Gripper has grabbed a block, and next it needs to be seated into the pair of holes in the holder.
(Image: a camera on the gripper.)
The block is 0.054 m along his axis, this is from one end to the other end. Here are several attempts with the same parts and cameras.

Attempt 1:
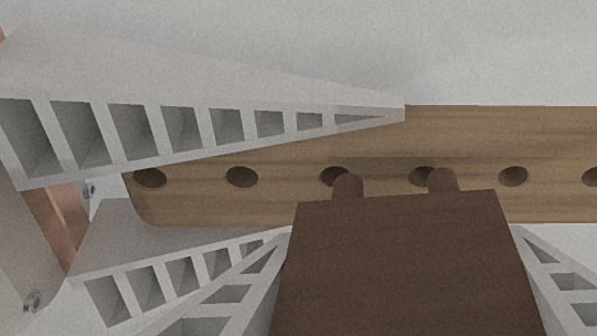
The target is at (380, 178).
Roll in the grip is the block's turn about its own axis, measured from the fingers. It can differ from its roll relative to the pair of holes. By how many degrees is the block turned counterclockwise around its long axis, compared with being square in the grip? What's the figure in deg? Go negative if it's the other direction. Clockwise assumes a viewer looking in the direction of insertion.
0
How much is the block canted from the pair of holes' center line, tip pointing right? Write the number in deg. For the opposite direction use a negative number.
-2
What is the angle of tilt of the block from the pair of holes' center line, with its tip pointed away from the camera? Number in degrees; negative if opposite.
+11
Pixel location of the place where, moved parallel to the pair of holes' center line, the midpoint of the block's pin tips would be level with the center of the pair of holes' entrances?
(395, 165)

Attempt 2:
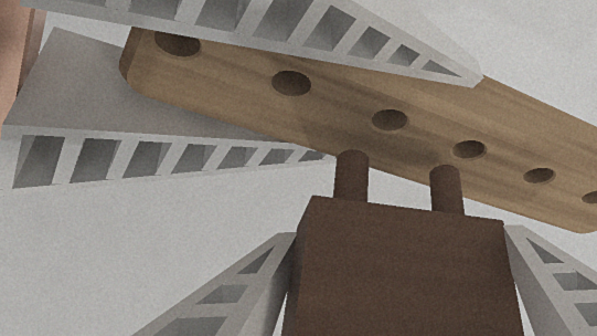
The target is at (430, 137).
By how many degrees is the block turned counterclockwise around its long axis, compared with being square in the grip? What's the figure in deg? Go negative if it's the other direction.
-20
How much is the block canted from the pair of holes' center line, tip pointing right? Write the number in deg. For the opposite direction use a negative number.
0
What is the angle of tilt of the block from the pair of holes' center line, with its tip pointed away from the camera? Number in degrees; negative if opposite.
-2
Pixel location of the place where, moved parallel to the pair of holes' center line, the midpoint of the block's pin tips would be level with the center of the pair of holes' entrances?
(399, 150)

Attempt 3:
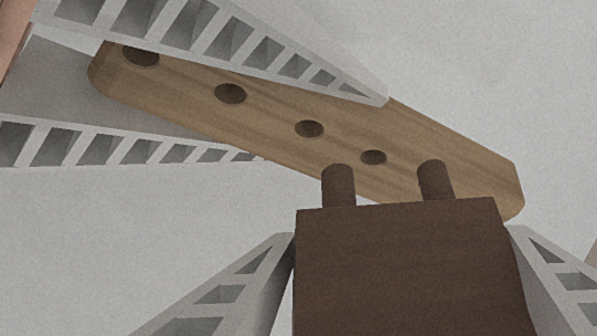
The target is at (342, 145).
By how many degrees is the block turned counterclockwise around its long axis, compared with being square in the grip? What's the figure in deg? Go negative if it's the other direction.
-10
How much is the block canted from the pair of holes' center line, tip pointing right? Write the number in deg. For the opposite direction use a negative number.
-7
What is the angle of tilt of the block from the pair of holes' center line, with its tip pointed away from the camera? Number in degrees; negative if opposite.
+3
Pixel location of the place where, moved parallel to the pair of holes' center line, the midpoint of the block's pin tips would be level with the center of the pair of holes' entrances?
(384, 106)

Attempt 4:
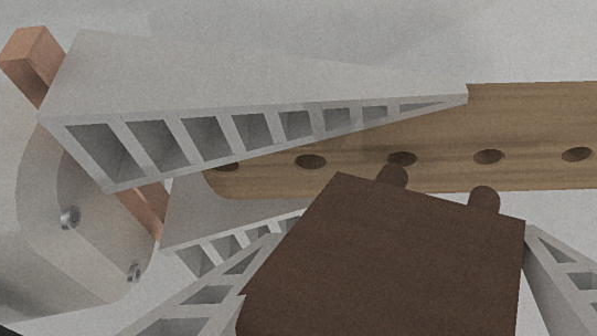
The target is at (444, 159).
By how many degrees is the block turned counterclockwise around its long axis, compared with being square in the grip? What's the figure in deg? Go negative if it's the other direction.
-5
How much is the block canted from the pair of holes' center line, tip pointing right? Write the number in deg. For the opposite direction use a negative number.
+16
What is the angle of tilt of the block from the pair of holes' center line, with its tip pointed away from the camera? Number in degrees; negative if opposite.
+29
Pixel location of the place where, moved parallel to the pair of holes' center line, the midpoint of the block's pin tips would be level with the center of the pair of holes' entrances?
(436, 154)

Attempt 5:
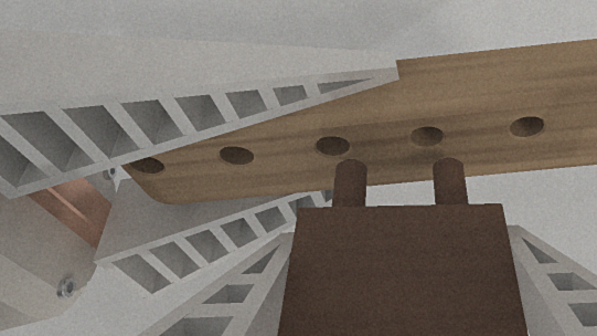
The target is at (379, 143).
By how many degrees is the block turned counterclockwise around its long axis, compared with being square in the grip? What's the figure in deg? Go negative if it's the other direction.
-1
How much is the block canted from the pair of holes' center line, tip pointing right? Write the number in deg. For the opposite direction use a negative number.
0
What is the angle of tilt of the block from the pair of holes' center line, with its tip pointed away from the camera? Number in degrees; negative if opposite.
0
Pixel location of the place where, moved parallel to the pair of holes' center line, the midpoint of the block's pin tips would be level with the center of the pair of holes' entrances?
(399, 150)
